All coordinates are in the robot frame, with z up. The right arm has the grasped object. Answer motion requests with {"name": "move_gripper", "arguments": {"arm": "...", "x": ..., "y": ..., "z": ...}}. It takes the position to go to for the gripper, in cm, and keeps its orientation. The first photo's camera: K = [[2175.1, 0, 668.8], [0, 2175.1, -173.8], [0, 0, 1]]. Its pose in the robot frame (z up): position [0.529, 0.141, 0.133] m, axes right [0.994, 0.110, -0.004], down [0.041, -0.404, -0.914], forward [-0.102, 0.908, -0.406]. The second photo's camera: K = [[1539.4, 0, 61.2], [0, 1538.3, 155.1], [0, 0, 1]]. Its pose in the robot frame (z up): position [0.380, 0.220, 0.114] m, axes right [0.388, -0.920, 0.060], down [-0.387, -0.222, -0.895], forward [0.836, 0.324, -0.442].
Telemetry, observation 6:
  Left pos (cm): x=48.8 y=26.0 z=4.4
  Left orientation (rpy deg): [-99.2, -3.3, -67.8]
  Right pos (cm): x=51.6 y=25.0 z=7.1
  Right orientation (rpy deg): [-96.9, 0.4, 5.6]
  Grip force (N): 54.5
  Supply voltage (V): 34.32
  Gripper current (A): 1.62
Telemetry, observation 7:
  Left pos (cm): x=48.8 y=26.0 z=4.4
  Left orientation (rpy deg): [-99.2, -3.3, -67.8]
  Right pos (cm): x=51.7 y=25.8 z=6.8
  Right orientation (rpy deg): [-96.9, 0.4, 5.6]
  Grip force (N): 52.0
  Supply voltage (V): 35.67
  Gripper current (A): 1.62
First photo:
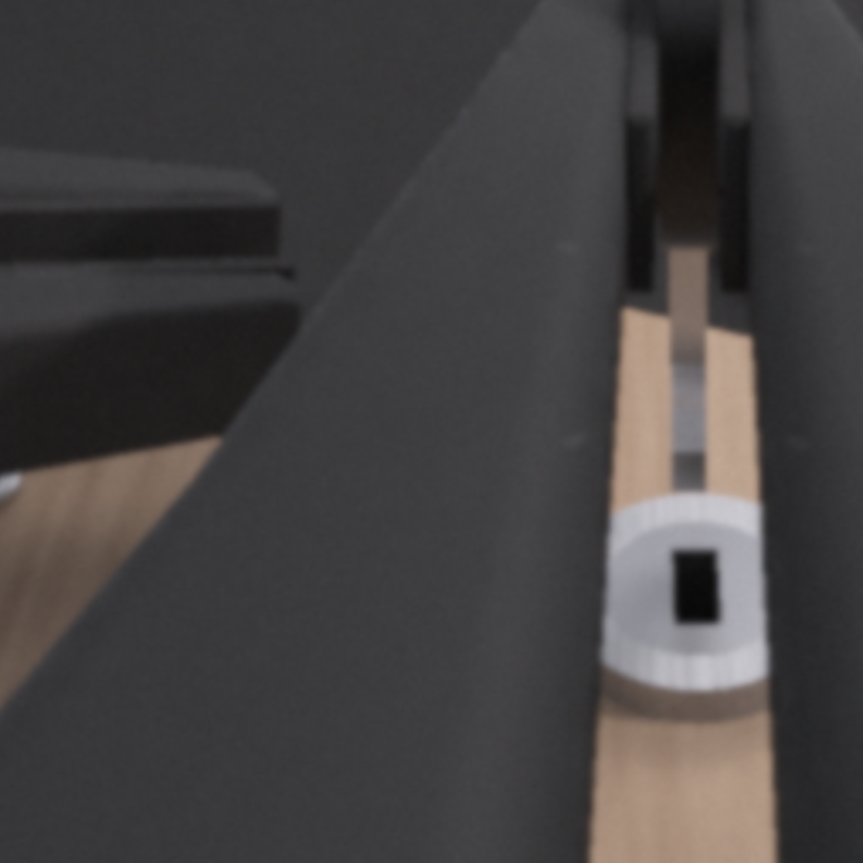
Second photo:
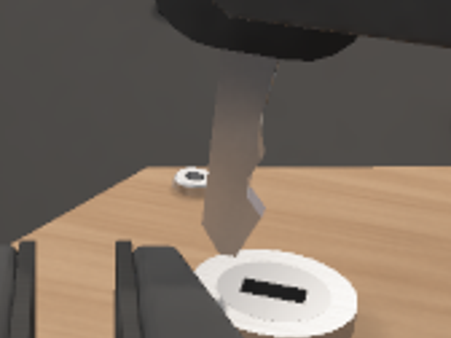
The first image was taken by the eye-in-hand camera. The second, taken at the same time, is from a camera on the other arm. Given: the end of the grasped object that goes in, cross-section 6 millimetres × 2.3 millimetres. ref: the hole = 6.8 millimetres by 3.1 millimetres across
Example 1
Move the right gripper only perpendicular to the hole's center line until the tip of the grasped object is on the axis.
{"name": "move_gripper", "arguments": {"arm": "right", "x": 51.8, "y": 25.3, "z": 6.8}}
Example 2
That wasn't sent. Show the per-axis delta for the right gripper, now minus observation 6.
x=0.1 y=0.8 z=-0.3
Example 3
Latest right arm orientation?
[-96.9, 0.4, 5.6]
